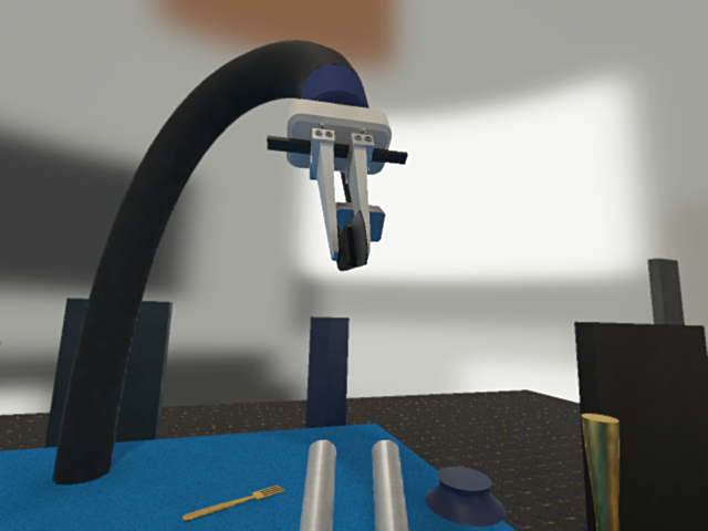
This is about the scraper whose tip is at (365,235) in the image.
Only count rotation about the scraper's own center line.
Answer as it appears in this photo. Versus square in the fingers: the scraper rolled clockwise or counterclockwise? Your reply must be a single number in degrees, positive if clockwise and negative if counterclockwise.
-10
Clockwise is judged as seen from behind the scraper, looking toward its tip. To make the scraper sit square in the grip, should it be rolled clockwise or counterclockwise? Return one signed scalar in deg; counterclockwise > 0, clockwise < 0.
+10
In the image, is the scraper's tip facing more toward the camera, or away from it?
toward
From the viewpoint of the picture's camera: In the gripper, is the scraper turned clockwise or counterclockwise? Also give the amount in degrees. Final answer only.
counterclockwise, 10 deg
